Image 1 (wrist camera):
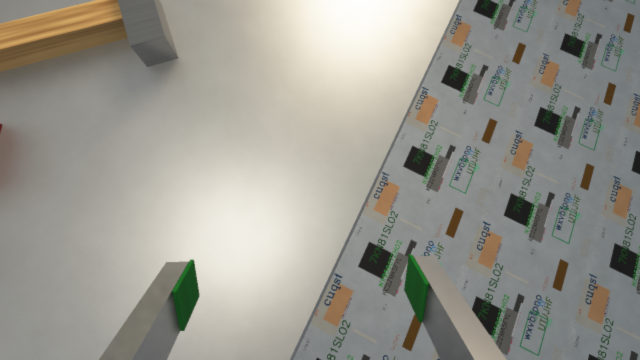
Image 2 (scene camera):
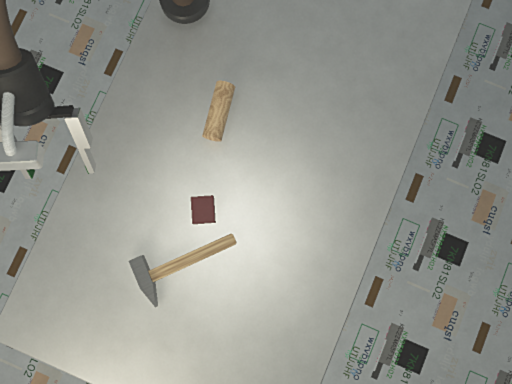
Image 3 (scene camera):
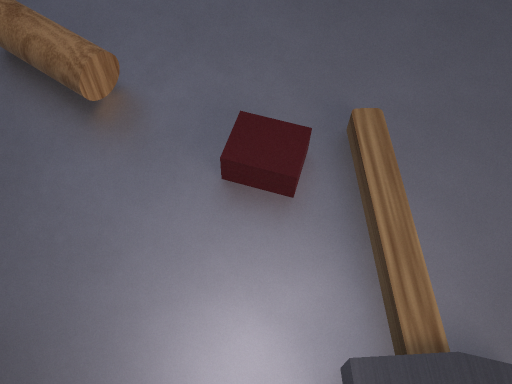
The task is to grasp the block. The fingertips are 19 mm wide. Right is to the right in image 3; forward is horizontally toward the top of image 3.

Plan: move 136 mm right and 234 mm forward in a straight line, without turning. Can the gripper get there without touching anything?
Yes.
